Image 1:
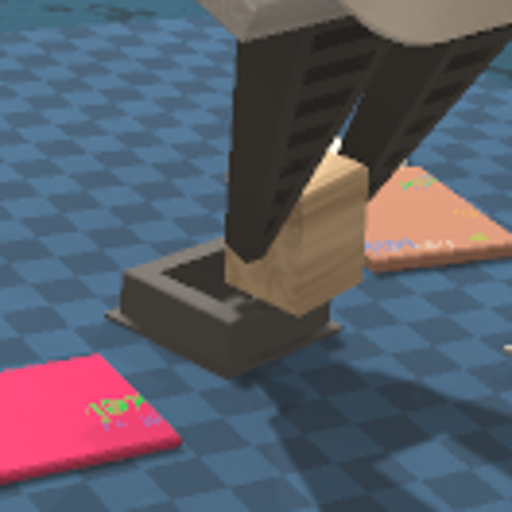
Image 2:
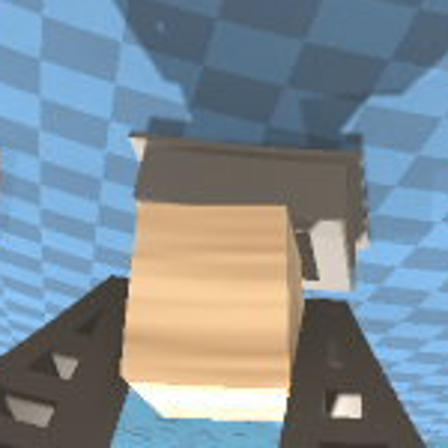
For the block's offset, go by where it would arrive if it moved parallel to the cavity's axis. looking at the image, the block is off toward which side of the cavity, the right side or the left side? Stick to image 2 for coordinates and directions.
the left side

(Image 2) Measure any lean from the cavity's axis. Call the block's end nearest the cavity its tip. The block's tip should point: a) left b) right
b

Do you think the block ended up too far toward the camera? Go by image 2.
Yes
